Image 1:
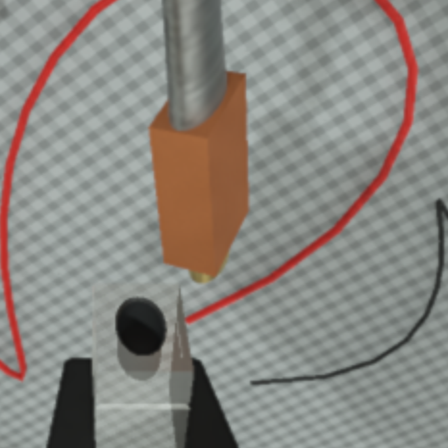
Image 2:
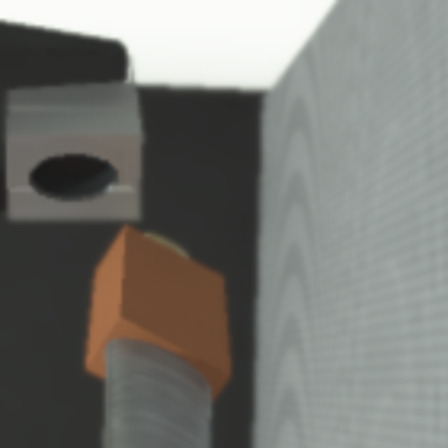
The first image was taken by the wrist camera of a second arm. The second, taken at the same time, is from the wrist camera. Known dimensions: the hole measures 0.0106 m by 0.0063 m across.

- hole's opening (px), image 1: [140, 325]
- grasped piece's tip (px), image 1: [209, 261]
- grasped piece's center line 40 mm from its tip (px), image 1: [193, 30]
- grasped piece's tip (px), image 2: [159, 256]
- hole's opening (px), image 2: [73, 177]
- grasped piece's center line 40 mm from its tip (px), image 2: [157, 421]
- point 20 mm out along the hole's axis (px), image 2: [77, 267]
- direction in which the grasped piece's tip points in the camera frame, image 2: [0.09, -0.37, 0.92]
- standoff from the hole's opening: 1.8 mm
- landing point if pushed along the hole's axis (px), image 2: [158, 248]
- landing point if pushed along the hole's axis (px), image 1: [207, 270]
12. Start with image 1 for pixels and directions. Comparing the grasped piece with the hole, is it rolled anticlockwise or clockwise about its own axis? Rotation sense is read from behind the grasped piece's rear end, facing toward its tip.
clockwise
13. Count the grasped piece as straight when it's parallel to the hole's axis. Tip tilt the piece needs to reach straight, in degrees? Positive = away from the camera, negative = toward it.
-6°
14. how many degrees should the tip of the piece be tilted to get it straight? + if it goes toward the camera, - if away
+6°
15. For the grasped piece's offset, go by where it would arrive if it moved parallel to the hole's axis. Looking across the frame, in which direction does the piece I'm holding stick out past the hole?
To the right.
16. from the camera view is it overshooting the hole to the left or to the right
to the right
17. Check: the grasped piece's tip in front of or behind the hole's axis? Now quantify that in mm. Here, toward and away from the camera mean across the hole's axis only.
behind, 13.1 mm
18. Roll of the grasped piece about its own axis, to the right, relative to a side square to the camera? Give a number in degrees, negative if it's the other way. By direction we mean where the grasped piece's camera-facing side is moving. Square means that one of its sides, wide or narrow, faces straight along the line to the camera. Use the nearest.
-23
